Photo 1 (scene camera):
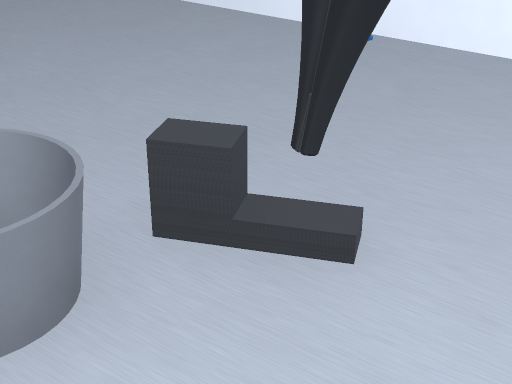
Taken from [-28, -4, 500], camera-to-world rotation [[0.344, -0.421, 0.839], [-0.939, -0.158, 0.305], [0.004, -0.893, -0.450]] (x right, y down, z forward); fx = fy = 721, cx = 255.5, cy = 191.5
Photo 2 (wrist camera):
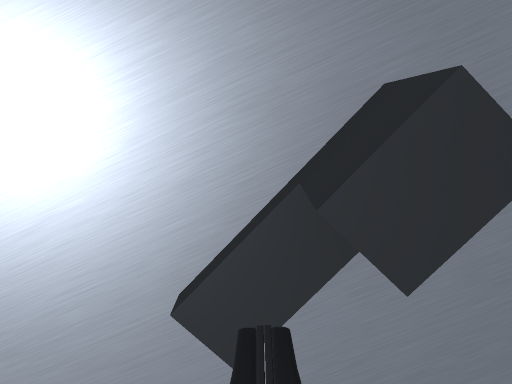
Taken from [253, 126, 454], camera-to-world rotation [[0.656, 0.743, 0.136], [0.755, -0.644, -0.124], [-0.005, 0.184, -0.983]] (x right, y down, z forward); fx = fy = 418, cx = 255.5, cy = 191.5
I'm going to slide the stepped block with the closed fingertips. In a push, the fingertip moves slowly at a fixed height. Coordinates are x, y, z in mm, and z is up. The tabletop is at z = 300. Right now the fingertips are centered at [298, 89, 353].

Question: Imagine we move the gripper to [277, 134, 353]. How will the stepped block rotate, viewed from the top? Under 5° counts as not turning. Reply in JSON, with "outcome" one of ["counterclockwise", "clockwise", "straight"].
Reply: {"outcome": "clockwise"}

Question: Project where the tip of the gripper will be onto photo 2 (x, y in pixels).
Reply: [351, 168]
